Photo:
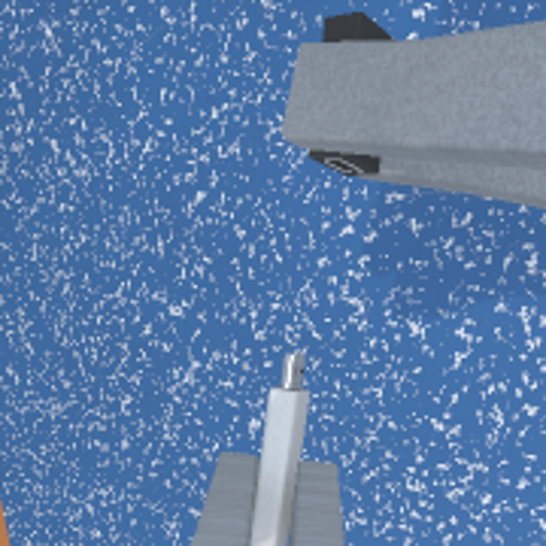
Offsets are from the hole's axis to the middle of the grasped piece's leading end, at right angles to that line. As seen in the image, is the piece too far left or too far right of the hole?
Too far left
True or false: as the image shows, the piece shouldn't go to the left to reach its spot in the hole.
True
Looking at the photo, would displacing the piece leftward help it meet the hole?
No
